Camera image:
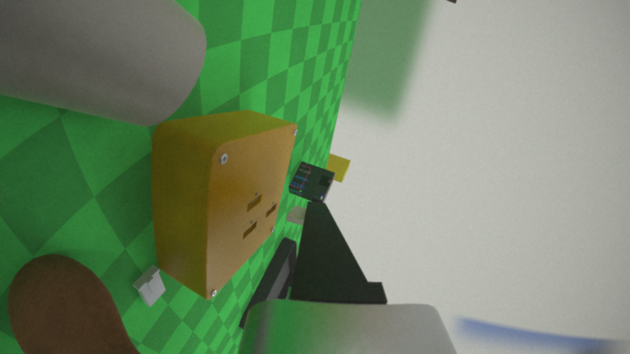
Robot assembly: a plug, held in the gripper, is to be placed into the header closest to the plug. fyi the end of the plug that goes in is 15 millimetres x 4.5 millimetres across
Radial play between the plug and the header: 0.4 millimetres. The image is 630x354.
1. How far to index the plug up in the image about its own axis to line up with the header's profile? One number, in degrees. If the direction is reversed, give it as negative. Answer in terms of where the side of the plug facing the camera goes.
4.0

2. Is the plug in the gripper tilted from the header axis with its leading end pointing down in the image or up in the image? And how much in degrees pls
down, 7.1°

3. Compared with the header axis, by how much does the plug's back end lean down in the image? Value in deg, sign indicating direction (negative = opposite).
-7.1

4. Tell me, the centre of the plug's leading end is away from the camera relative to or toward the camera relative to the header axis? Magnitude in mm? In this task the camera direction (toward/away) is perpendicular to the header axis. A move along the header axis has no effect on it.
Can't tell exactly from this view: somewhere between 2 mm away and 12 mm away. A closer look or another angle would help.

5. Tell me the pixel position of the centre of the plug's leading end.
(290, 213)

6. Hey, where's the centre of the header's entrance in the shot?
(271, 210)

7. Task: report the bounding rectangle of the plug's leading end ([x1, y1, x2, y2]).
[286, 205, 294, 221]

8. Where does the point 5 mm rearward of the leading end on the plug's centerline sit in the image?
(297, 214)

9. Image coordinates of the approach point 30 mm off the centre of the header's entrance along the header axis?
(313, 227)

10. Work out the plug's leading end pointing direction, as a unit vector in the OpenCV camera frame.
[-0.95, -0.20, 0.24]

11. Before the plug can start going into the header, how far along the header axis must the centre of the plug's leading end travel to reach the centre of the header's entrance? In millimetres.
12 mm

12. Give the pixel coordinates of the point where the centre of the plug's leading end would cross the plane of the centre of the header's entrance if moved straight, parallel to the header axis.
(275, 206)

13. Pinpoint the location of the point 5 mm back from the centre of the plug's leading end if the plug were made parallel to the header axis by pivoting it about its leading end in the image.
(297, 215)
